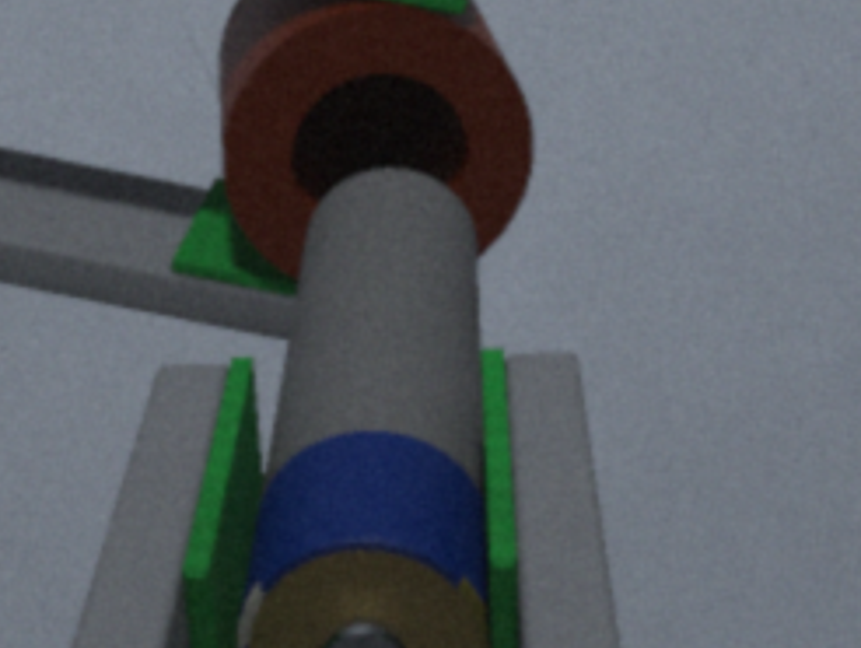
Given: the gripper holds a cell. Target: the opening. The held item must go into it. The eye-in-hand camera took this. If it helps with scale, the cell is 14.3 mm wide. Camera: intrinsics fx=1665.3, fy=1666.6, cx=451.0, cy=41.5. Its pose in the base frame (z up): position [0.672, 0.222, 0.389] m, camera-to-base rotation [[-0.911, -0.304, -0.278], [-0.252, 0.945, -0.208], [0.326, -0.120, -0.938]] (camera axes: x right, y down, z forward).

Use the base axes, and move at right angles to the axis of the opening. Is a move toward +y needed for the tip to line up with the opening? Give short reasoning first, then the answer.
Move to the right ≈ 1.0 mm, along [-0.82, -0.50, 0.29]
Move away from the viewer ≈ -4.1 mm, along [-0.57, 0.74, -0.36]
y: 1.0 × -0.5 + -4.1 × 0.74 = -3.5 mm
=> No
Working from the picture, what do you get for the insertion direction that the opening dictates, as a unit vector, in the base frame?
[-0.03, -0.46, -0.89]
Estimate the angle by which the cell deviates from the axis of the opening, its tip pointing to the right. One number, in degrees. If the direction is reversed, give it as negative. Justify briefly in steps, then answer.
Tip at (391, 244)
30 mm back along its center line: (378, 446)
If it were straight, that would be at (441, 439)
The difference has a component of 62.9 px to the left
At about 14.99 px/mm, that's 62.9 / 14.99 = 4.2 mm
Its rear end leans asin(4.2 / 30) = 8° that way, so its tip points to the right
=> 8
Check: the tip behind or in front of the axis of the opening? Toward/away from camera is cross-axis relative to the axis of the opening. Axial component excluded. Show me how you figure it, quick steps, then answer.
Tip at (391, 244), opening at (380, 156)
Gap along the axis ≈ 9.1 mm
Pushed straight in, it lands at (380, 200)
Its miss has a component of 42.4 px away from the viewer
Scale that way ≈ 10.33 px/mm
Offset = 42.4 / 10.33 = 4.1 mm
=> Behind
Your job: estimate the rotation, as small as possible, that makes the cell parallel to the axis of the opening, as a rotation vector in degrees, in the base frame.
[4, -6, 3]
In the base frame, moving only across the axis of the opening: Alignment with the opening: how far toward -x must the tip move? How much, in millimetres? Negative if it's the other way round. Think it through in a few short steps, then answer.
Move to the right ≈ 1.0 mm, along [-0.82, -0.50, 0.29]
Move away from the viewer ≈ -4.1 mm, along [-0.57, 0.74, -0.36]
x: 1.0 × -0.82 + -4.1 × -0.57 = 1.5 mm
=> -1.5
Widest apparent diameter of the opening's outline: 178 px
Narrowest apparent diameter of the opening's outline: 162 px
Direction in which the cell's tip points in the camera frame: [0.00, -0.34, 0.94]
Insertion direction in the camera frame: [-0.14, -0.32, 0.94]
